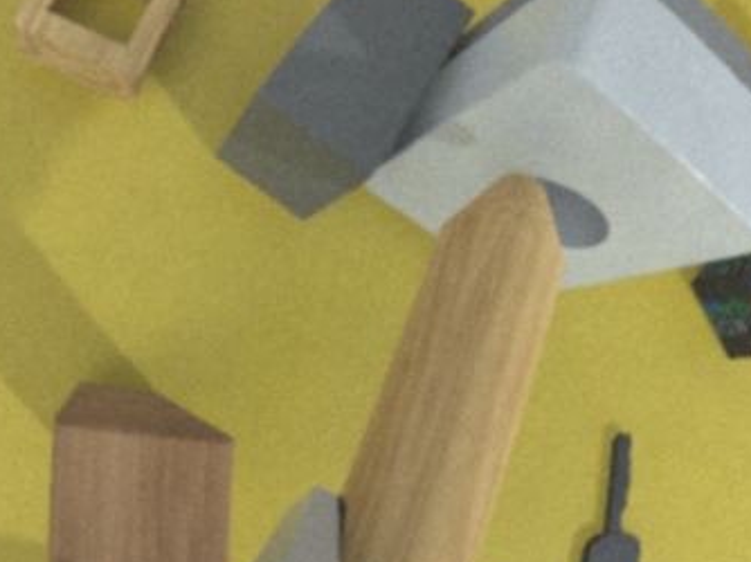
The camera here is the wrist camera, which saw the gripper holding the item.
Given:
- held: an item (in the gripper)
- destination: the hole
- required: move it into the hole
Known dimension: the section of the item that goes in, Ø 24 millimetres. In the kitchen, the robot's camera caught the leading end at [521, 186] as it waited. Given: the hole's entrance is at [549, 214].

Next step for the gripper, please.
Tilt the item's tail end 5 degrees to the left, pivoting on its leading end. Shift the item 7.4 mm to the right and 17.4 mm away from the viewer. Then guide it straight in.
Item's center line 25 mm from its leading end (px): [485, 301]
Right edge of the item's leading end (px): [544, 193]
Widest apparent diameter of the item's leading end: 47 px
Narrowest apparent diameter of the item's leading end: 24 px
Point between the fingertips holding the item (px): [396, 543]
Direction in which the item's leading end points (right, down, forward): [0.32, -0.82, 0.47]
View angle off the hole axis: 62 degrees
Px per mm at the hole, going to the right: 4.5
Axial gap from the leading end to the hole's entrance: 5.9 mm
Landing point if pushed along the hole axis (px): [532, 162]
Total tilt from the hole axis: 5 degrees
